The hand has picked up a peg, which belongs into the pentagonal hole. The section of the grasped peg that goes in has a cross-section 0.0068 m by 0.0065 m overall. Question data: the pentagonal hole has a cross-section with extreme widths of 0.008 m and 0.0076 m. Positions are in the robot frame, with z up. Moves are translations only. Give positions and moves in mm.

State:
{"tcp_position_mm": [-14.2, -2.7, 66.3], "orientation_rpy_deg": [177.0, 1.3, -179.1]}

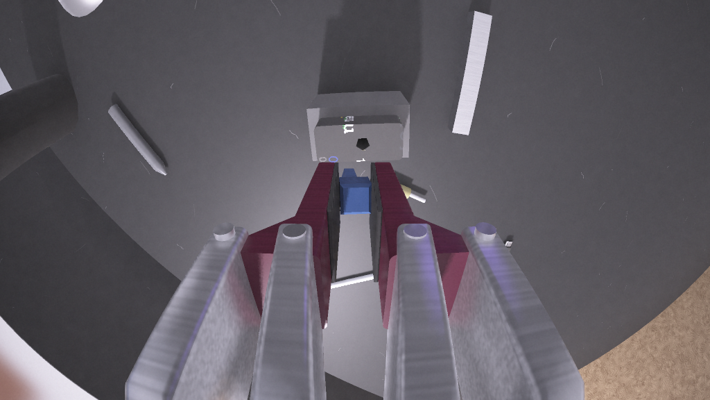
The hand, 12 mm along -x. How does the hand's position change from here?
[-12.0, 0.0, 0.0]
